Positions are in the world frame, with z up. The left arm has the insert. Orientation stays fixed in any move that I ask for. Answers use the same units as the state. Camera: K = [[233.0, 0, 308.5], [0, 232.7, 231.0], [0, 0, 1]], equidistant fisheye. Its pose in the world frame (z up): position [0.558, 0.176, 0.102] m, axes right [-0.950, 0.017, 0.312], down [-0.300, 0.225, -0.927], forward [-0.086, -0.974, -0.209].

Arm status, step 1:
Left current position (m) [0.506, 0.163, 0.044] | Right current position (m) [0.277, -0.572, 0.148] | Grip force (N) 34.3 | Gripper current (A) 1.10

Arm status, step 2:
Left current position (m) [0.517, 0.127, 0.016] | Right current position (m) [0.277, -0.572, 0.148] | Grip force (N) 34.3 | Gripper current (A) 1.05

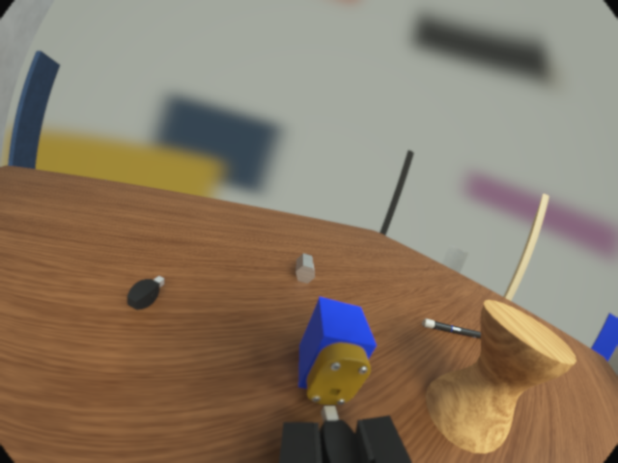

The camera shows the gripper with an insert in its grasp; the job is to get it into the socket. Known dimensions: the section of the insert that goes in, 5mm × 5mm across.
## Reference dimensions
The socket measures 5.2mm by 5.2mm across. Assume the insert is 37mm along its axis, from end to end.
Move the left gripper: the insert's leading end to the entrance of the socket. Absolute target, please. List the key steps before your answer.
Now at [0.517, 0.127, 0.016]
Move by [-0.004, -0.011, 0.000]
x: 0.517 - 0.004 = 0.513
y: 0.127 - 0.011 = 0.116
z: 0.016 + 0.000 = 0.016
Final answer: [0.513, 0.116, 0.016]
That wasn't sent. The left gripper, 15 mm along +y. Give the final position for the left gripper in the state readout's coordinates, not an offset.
[0.517, 0.142, 0.016]
